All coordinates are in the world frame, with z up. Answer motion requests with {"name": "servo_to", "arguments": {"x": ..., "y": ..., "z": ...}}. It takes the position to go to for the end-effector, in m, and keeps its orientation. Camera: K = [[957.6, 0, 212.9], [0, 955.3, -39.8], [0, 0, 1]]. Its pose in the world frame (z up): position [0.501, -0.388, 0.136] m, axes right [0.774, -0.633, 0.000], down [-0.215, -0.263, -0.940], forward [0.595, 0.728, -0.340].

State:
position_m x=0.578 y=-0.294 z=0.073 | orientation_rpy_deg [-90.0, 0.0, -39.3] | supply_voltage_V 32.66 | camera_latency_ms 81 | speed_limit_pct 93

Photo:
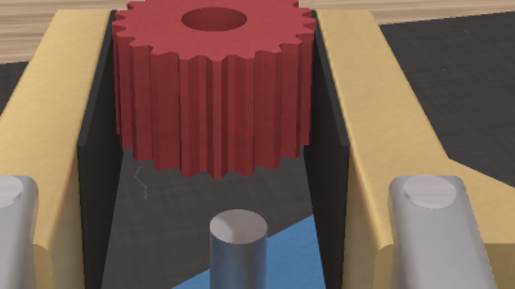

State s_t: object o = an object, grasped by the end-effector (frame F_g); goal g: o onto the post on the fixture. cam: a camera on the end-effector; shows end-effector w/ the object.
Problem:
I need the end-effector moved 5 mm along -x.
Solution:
{"name": "servo_to", "arguments": {"x": 0.573, "y": -0.294, "z": 0.073}}
